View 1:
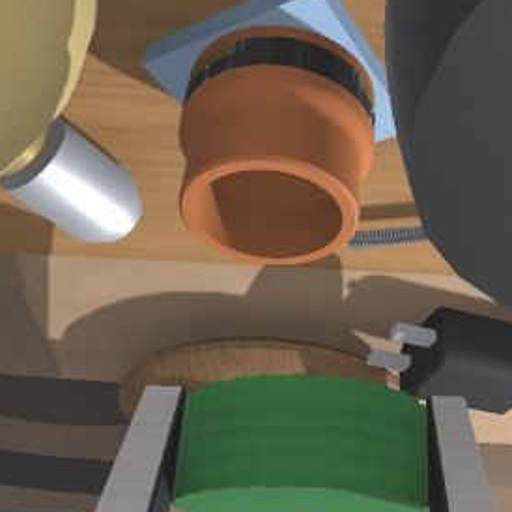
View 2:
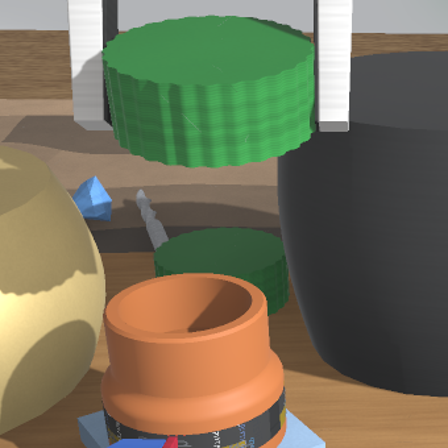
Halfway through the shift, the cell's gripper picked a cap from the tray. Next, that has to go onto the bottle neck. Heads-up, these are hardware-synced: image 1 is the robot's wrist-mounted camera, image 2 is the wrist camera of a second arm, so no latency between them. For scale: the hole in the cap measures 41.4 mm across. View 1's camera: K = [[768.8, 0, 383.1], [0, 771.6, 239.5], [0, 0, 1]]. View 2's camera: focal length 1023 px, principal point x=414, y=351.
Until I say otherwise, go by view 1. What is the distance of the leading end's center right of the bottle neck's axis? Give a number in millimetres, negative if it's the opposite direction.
11.1
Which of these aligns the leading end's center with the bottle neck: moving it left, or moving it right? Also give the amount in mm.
11.1 mm left
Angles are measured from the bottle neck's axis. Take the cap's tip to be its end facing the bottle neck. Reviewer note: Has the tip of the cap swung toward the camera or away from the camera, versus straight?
The tip has swung 7.4° toward the camera.
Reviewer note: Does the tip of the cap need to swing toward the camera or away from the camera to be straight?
The tip needs to swing 7.4° away from the camera.
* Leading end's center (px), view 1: x=307, y=411
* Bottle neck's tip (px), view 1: x=269, y=217
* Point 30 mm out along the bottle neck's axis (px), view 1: x=255, y=339
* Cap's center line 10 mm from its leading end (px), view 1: x=304, y=465
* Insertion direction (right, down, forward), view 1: [0.01, -0.82, 0.58]
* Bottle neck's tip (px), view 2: x=185, y=303
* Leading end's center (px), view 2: x=216, y=125
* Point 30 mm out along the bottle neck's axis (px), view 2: x=173, y=186
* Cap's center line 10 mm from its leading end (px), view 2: x=212, y=82
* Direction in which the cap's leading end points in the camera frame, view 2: [-0.02, 0.82, 0.58]
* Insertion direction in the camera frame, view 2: [-0.01, 0.88, 0.47]
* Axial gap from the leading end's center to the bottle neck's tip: 44.3 mm
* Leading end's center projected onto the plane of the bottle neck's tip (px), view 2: x=231, y=303
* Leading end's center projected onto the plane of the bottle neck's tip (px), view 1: x=320, y=221
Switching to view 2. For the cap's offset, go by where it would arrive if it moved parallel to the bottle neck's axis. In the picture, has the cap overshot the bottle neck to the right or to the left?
It has overshot to the right.
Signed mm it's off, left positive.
-11.0 mm
